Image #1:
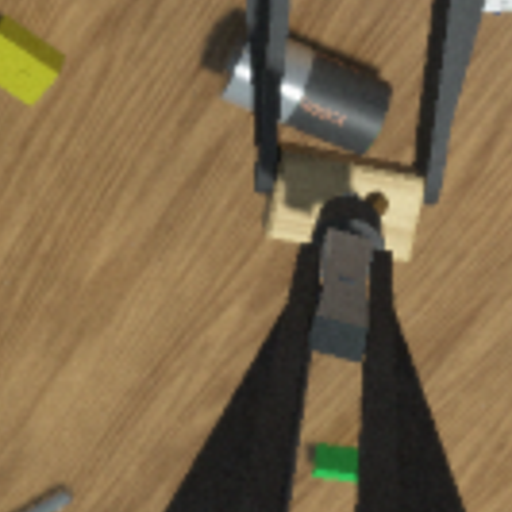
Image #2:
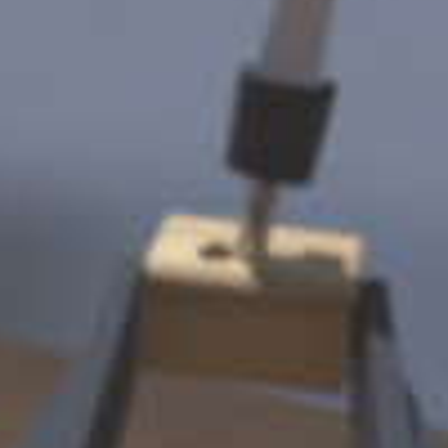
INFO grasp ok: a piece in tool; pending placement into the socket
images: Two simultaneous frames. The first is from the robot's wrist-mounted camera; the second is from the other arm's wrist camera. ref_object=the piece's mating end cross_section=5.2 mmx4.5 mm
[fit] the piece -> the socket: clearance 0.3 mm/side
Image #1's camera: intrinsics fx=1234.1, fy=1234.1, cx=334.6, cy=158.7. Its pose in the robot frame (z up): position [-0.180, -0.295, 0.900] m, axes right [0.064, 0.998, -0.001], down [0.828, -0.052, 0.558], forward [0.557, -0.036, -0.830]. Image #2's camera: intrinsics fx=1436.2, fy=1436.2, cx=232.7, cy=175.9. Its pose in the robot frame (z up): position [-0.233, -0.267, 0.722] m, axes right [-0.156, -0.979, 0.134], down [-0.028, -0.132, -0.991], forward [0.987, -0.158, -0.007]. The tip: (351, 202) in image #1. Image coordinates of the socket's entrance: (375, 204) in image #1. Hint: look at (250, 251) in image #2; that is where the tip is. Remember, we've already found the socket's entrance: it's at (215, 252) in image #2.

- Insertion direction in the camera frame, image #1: [-0.11, -0.16, 0.98]
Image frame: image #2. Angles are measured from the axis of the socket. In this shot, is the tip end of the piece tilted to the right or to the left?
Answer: It's tilted to the left.
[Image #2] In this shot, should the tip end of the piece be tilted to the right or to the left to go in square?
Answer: It should be tilted to the right.
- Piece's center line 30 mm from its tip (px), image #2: (298, 35)
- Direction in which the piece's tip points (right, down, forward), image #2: [-0.20, 0.93, 0.29]
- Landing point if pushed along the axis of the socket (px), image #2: (250, 255)
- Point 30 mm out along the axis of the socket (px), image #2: (226, 42)
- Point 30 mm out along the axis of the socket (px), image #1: (401, 239)
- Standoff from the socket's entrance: 0.7 mm
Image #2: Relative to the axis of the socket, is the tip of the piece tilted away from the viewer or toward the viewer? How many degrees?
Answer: Toward, 8.0 degrees
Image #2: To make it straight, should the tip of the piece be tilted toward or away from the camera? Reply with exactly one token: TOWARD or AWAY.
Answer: AWAY
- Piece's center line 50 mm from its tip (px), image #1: (340, 309)
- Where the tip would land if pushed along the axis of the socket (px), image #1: (351, 201)
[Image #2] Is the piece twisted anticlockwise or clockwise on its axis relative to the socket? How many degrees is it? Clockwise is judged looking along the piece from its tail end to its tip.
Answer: Unclear from this view: probably between 25.0 degrees clockwise and 9.0 degrees anticlockwise. A closer look or another angle would help.
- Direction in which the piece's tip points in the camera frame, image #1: [0.05, -0.29, 0.96]
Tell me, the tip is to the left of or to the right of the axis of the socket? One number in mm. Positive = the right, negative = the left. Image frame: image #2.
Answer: +4.6
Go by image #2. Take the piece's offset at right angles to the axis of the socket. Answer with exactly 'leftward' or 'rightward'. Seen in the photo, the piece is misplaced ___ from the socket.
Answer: rightward
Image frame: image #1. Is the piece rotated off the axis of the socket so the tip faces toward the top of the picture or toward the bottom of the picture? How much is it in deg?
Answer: Up, 7.4 degrees
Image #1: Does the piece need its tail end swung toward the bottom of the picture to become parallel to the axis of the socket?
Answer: No
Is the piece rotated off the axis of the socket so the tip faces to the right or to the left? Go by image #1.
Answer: Right
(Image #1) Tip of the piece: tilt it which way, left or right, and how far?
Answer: 9.0° to the left
